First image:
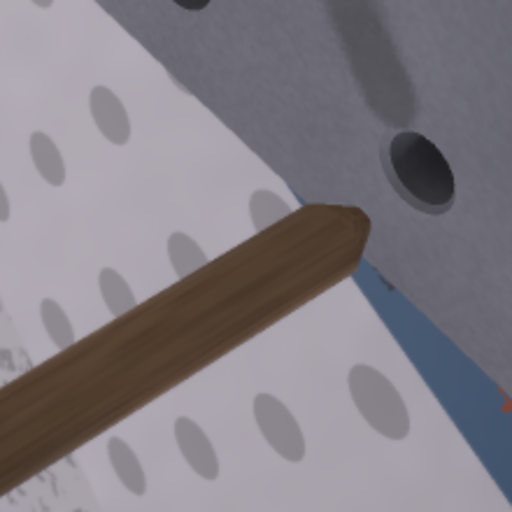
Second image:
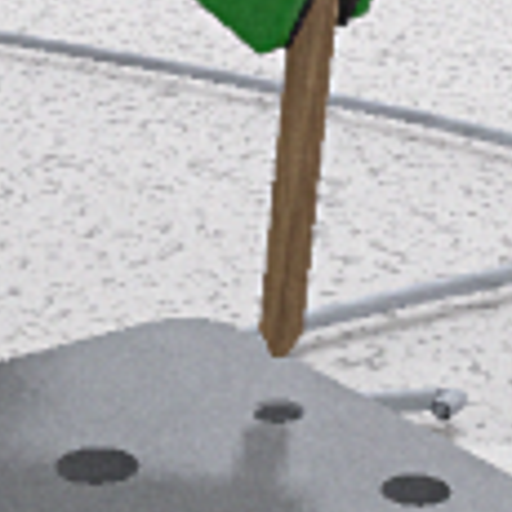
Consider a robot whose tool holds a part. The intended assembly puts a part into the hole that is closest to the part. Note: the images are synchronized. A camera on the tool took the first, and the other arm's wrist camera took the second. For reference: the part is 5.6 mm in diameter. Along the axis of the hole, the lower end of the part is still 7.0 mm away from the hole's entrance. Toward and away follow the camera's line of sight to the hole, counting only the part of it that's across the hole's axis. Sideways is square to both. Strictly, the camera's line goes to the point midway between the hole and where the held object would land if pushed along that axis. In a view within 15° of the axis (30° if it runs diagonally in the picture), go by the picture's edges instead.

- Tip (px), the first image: (360, 219)
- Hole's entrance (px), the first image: (416, 170)
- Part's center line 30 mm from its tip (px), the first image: (46, 413)
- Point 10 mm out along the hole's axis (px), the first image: (323, 216)
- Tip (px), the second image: (278, 355)
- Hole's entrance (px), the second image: (277, 411)
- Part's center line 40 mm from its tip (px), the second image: (310, 38)
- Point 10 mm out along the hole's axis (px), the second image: (278, 337)
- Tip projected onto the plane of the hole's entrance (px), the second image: (277, 406)
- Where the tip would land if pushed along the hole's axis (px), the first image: (424, 187)

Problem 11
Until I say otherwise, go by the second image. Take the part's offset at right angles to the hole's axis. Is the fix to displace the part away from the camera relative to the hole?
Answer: No

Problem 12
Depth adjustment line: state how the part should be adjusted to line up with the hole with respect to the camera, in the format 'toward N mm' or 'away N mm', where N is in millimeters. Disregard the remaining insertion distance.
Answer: toward 1 mm

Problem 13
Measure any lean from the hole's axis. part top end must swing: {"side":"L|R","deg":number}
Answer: {"side":"L","deg":4}

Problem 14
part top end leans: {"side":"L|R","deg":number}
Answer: {"side":"R","deg":4}

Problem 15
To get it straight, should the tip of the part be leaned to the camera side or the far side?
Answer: Lean it 5° to the far side.

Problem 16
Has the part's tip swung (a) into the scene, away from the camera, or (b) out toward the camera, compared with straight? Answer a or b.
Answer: b

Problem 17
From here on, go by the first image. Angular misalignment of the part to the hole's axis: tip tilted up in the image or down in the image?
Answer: Up

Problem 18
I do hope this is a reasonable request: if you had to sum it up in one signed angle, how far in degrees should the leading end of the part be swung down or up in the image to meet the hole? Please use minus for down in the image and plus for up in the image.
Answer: -4°
